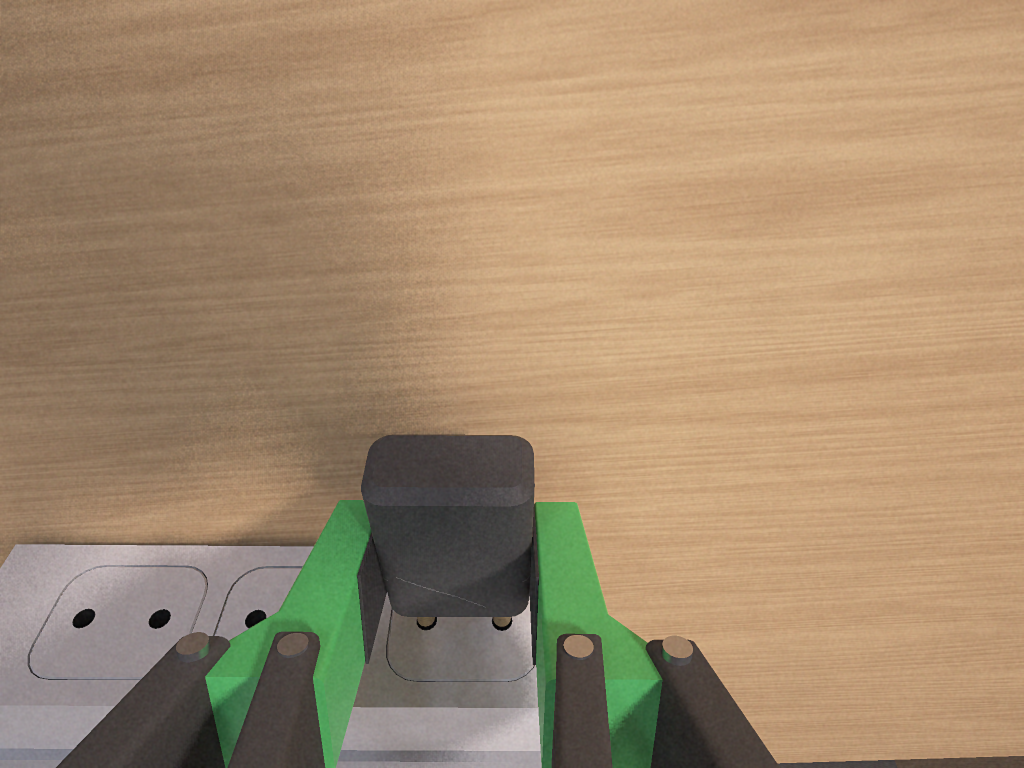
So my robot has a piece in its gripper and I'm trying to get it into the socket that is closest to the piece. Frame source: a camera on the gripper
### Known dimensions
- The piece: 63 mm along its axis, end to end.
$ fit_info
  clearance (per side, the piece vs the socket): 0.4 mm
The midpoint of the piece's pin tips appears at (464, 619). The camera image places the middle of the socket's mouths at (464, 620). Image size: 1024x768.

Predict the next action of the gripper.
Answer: It's lined up and straight, so push it straight in.
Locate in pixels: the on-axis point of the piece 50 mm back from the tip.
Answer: (452, 501)
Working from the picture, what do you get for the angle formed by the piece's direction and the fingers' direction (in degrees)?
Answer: 68°
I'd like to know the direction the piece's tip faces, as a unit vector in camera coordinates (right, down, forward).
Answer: [-0.01, 0.72, 0.70]
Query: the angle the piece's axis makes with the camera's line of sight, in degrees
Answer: 26°
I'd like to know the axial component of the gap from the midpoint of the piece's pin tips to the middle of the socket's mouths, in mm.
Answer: 1 mm
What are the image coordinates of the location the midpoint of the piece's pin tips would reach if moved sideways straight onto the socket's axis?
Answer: (464, 618)
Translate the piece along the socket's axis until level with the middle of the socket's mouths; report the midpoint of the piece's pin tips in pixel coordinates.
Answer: (464, 621)
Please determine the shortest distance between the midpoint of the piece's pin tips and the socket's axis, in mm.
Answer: 0 mm
